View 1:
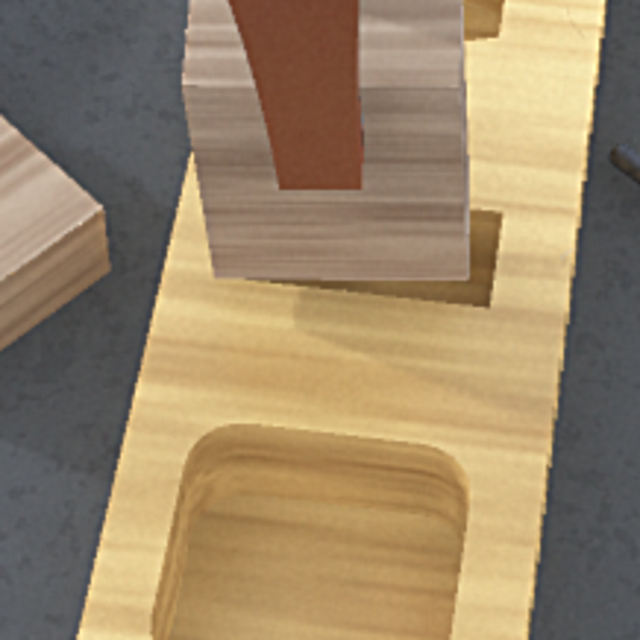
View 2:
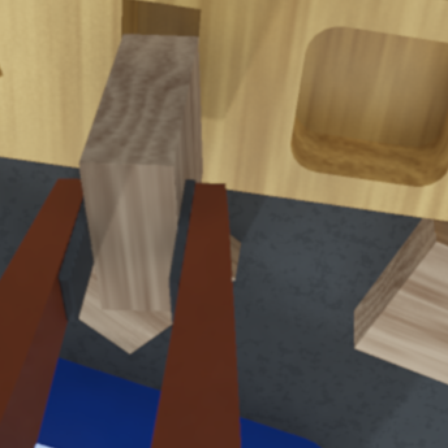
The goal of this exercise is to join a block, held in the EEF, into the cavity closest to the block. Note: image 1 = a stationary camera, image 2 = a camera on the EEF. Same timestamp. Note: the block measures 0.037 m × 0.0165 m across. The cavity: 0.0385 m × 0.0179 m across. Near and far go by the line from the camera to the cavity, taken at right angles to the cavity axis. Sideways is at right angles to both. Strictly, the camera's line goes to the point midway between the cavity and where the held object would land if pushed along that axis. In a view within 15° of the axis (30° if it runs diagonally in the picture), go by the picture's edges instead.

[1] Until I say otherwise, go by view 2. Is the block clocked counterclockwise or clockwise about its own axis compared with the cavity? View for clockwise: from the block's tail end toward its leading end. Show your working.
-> Across its leading end, its midline runs from (130, 105) to (201, 107)
Matched to the cavity, that would run from (130, 102) to (200, 110)
So it's rolled about 6° counterclockwise
So: counterclockwise

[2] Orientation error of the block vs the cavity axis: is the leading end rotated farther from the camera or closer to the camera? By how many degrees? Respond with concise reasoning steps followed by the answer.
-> If it were straight, the block would be seen about 32° from end-on
It's seen about 33° from end-on
Its tail end leans 33 - 32 = 1° farther from the camera, so its leading end points closer to the camera
So: closer, 1 degree

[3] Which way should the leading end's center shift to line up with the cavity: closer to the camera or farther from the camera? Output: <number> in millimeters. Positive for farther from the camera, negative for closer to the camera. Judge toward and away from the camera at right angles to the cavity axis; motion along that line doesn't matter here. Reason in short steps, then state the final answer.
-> View 2: leading end at (165, 106), cavity at (157, 78)
View 1: leading end at (343, 232), cavity at (369, 244)
Let g be the gap along the axis, d the offset away from view 2's camera, and s the offset to the right in view 2
s ≈ 4.0 mm
In view 2 it looks 5.4 mm out along the axis: 0.5 g + 0.86 d - 0.02 s = 5.4
In view 1 it looks -3.8 mm across the axis (right is positive): -0.92 d - 0.4 s = -3.8
Solving: g = 6.8 mm, d = 2.4 mm
So: -2.4
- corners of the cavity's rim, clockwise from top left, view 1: (252, 183), (503, 212), (489, 308), (232, 278)
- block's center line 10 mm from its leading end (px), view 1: (339, 195)
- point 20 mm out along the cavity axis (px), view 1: (369, 163)
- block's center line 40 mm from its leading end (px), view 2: (141, 215)
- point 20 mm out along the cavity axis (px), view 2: (140, 120)
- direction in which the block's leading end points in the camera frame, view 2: [-0.01, -0.62, 0.78]
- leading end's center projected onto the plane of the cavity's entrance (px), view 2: (170, 92)
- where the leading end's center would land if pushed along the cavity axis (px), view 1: (343, 259)

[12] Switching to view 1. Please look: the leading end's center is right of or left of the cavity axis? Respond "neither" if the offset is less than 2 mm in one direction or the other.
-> left
